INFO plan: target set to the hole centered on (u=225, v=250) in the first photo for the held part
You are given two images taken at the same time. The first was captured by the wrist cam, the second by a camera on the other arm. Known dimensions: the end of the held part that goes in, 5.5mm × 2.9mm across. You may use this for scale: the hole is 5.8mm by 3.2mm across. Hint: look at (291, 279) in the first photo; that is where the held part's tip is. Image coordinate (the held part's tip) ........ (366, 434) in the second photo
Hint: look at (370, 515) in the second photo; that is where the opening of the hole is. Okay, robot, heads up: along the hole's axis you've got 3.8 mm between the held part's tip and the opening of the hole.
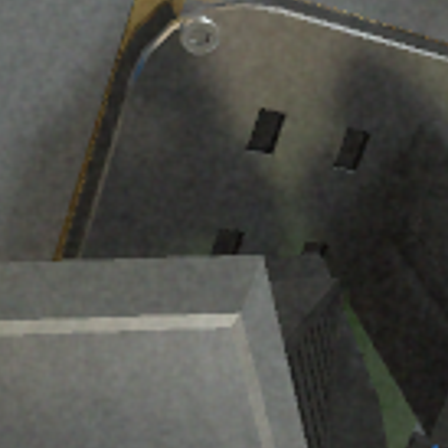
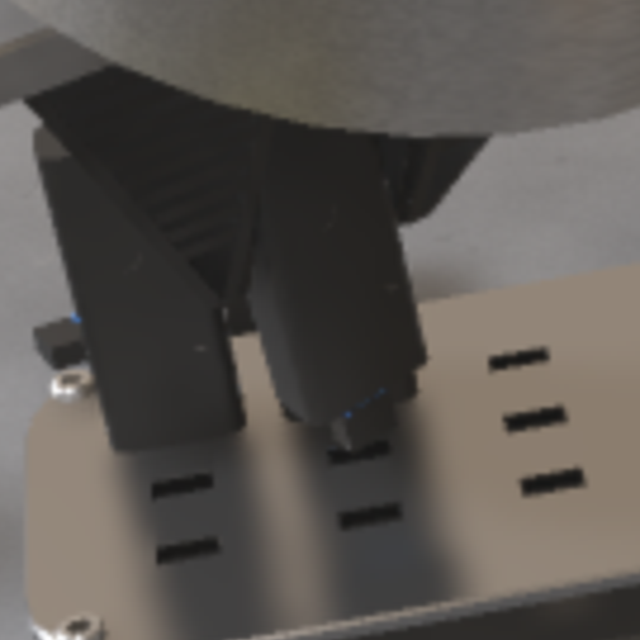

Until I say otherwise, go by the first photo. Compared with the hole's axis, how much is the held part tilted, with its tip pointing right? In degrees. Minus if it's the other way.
5

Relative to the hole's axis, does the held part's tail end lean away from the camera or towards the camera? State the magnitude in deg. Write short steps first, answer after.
Tip at (291, 279)
30 mm back along its center line: (331, 400)
If it were straight, that would be at (363, 414)
The difference has a component of 25.0 px towards the camera
At about 6.52 px/mm, that's 25.0 / 6.52 = 3.8 mm
Its tail end leans asin(3.8 / 30) = 7° that way, so its tip points away from the camera
Final answer: 7 degrees towards

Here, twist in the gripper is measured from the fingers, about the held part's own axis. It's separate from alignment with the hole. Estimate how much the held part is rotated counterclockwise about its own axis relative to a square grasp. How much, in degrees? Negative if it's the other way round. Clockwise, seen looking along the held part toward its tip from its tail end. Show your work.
Across its tip, its midline runs from (280, 282) to (302, 276)
Square in the fingers, that would run from (280, 282) to (302, 276)
So it's rolled about 0°
Final answer: 0

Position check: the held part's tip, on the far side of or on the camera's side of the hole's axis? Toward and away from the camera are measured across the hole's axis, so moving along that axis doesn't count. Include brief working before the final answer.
The first photo: tip at (291, 279), hole at (225, 250)
The second photo: tip at (366, 434), hole at (370, 515)
Let g be the gap along the axis, d the offset away from the first photo's camera, and s the offset to the right in the first photo
s ≈ 5.9 mm
In the first photo it looks 7.0 mm out along the axis: 0.54 g + 0.84 d - 0.03 s = 7.0
In the second photo it looks 7.7 mm out along the axis: 0.85 g + 0.33 d + 0.41 s = 7.7
Solving: g = 3.9 mm, d = 6.1 mm
Final answer: Far side

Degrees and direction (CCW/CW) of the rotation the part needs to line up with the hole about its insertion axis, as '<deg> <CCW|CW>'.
28 CW
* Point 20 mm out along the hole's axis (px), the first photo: (263, 333)
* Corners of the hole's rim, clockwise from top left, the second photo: (339, 512), (399, 501), (402, 519), (342, 530)
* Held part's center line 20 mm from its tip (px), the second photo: (323, 264)
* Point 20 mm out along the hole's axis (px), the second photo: (334, 329)
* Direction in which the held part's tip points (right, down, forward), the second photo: [0.15, 0.64, 0.75]
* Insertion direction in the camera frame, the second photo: [0.13, 0.75, 0.65]
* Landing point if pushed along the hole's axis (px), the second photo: (373, 468)
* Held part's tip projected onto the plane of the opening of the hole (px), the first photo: (283, 265)
